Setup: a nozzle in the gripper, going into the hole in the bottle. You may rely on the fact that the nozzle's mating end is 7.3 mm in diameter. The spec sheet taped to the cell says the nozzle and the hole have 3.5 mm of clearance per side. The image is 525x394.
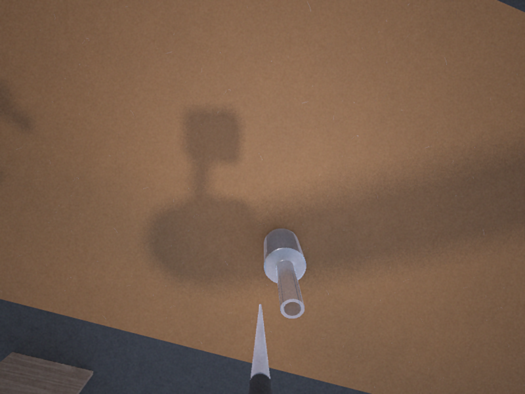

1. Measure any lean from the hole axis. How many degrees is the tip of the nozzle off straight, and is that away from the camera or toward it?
17°, away from the camera
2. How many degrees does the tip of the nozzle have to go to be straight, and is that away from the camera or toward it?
17°, toward the camera
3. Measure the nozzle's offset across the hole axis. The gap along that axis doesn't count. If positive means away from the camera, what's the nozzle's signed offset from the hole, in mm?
-37.4 mm
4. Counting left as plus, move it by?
-22.6 mm
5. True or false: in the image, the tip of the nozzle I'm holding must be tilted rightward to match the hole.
True
